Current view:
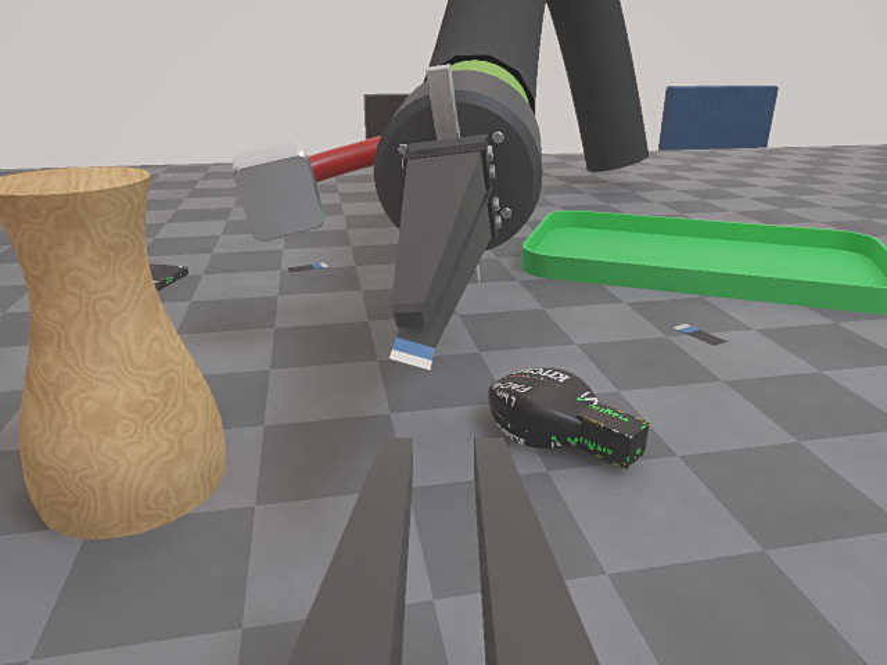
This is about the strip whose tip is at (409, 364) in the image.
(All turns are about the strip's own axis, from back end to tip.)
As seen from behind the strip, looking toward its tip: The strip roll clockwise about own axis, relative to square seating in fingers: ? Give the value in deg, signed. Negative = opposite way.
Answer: -24
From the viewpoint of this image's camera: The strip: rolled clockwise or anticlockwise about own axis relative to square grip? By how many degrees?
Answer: 24° clockwise
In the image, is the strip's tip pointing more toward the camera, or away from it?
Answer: toward
